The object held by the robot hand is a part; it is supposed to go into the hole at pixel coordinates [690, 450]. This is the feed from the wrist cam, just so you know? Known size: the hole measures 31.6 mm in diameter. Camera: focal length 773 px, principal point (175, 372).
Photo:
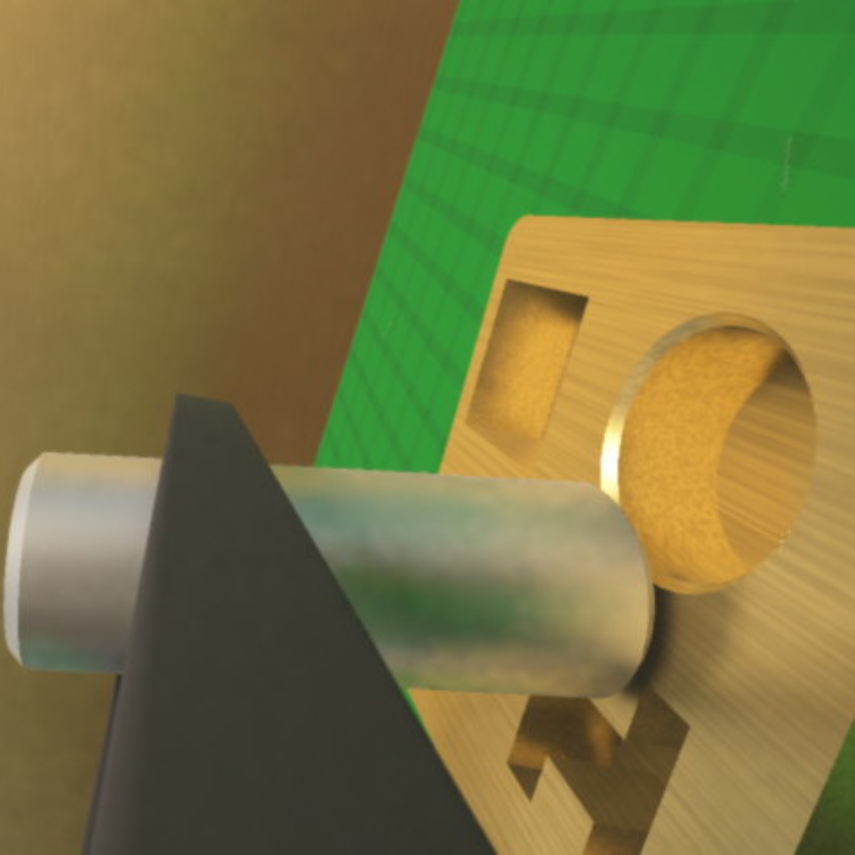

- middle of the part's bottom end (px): (598, 587)
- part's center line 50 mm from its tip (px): (221, 567)
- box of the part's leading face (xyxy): [553, 498, 653, 681]
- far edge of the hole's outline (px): (609, 446)
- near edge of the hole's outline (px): (803, 455)
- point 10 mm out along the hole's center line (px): (612, 435)
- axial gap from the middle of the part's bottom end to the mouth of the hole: 2.8 mm
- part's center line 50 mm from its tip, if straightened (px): (229, 518)
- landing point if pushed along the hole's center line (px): (617, 590)

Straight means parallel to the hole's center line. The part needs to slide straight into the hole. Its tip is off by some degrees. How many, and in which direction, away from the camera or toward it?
3 degrees, toward the camera.

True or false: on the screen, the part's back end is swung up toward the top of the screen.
False

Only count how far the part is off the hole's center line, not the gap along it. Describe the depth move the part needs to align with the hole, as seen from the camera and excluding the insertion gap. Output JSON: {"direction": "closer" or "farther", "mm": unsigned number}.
{"direction": "closer", "mm": 9.6}

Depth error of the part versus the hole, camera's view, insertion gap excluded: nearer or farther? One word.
farther
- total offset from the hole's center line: 21.5 mm
